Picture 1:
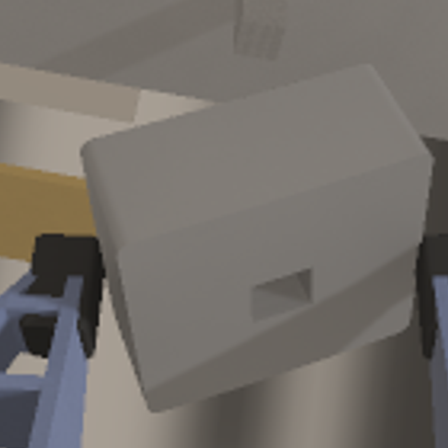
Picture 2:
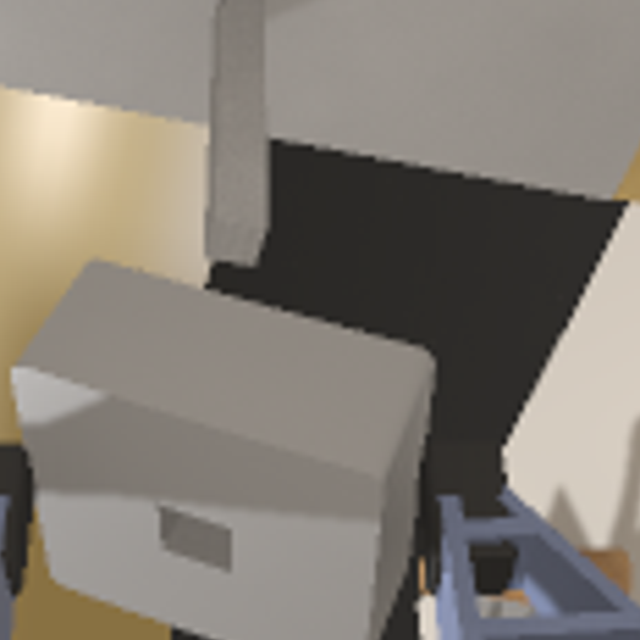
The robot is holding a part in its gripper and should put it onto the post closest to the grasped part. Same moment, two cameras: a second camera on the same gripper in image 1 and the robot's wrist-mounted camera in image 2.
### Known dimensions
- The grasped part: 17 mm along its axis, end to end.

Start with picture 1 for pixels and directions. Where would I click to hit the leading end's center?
(235, 199)
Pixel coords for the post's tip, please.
(259, 41)
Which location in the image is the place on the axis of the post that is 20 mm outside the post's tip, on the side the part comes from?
(256, 135)
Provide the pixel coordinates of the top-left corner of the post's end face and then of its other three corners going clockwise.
(242, 21), (286, 28), (275, 61), (232, 53)
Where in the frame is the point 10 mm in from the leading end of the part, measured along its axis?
(262, 255)
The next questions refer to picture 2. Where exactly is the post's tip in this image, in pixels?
(235, 243)
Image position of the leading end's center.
(255, 424)
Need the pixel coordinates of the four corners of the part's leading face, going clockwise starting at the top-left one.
(85, 253), (437, 350), (407, 572), (113, 479)
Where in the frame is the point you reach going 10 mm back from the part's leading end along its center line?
(221, 490)
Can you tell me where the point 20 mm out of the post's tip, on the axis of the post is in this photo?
(233, 360)
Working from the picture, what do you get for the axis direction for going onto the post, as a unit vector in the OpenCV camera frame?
[0.01, -0.61, 0.79]
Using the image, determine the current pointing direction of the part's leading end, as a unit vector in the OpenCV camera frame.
[0.38, -0.56, 0.74]
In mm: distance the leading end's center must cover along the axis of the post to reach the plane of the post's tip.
30.7 mm
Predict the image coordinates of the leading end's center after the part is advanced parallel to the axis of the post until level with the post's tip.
(255, 235)
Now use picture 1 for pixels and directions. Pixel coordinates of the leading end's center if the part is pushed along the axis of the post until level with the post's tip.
(242, 47)
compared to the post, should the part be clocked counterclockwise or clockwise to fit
clockwise
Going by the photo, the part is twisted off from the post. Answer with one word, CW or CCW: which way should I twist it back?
CW
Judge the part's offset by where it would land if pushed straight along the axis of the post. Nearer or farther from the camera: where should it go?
nearer
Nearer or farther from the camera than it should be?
farther
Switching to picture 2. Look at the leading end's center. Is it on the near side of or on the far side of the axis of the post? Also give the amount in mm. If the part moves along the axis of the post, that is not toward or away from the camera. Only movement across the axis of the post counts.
1.3 mm to the near side
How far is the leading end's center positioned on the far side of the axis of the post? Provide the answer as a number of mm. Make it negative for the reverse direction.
-1.3
